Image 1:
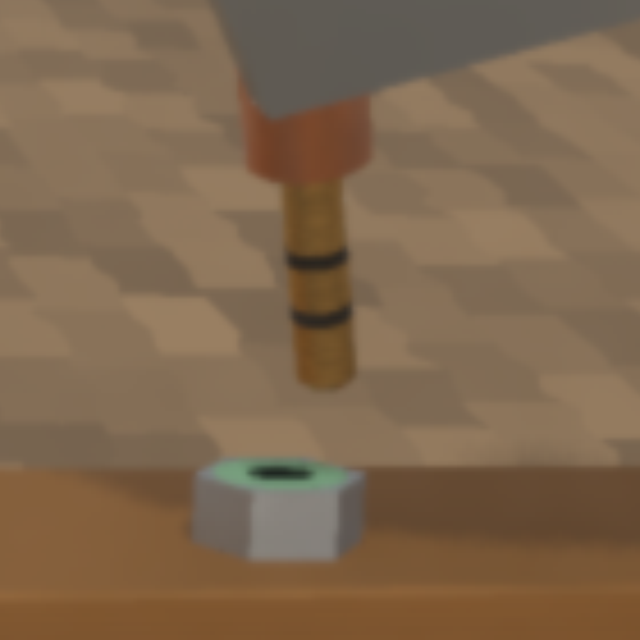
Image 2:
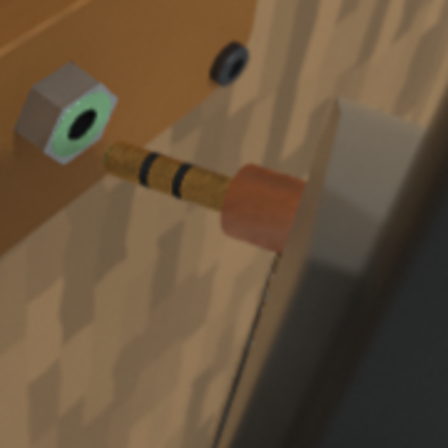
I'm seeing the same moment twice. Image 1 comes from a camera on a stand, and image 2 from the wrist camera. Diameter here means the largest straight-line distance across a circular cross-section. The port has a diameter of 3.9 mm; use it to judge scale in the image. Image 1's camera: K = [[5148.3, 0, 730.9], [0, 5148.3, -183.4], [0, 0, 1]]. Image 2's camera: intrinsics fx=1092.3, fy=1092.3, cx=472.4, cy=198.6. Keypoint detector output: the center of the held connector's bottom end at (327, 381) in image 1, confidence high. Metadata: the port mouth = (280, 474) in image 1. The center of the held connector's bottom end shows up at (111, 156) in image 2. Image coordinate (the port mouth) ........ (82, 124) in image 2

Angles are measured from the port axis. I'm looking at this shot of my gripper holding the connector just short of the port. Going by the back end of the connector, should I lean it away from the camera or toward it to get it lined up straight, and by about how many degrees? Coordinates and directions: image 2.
Away from the camera, 7°

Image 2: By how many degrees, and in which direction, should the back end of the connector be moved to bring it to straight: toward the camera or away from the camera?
7°, away from the camera

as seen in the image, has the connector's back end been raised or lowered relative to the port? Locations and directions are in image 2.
it's been raised.

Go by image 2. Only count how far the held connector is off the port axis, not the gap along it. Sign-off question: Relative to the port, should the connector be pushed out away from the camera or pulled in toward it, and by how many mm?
Out away from the camera, 2.6 mm

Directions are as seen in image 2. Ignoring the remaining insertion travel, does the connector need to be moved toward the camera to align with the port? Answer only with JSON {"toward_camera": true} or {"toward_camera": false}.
{"toward_camera": false}
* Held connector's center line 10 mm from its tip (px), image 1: (314, 221)
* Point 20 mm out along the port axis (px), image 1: (299, 125)
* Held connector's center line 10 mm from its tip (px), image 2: (203, 187)
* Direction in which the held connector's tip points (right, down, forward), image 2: [-0.93, -0.30, 0.22]
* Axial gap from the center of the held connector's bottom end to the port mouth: 5.7 mm
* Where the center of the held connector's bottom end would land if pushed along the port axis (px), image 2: (66, 123)
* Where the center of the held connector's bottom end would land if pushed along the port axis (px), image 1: (322, 481)

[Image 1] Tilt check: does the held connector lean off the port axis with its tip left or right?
Right

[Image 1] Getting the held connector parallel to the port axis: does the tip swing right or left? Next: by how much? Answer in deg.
7 degrees left
